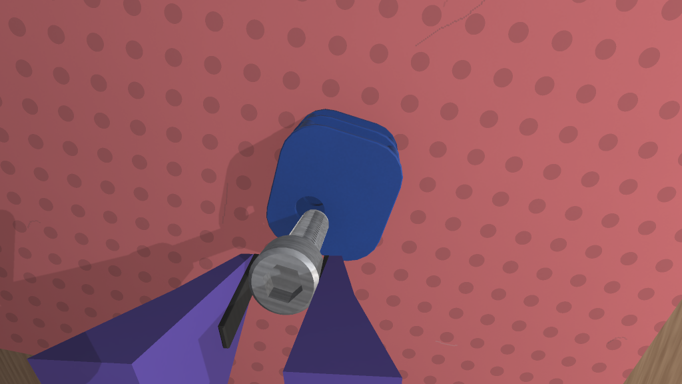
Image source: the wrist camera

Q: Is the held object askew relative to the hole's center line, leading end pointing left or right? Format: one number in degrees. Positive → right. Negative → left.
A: 3
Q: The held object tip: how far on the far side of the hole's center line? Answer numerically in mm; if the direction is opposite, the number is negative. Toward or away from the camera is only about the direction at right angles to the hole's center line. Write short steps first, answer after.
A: Leading end at (314, 223), hole at (309, 210)
Gap along the axis ≈ 2.2 mm
Pushed straight in, it lands at (315, 220)
Its miss has a component of 7.9 px to the far side
Scale that way ≈ 2.62 px/mm
Offset = 7.9 / 2.62 = 3.0 mm
Final answer: 3.0
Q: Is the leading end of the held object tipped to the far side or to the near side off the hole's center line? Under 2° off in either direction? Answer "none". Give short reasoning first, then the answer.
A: If it were straight, the held object would be seen about 29° from end-on
It's seen about 18° from end-on
Its rear end leans 29 - 18 = 11° to the near side, so its leading end points to the far side
Final answer: Far side
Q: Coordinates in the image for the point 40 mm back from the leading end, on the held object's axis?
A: (288, 272)
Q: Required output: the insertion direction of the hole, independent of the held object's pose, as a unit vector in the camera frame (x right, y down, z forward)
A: [0.08, -0.39, 0.92]
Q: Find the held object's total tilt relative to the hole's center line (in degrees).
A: 12°
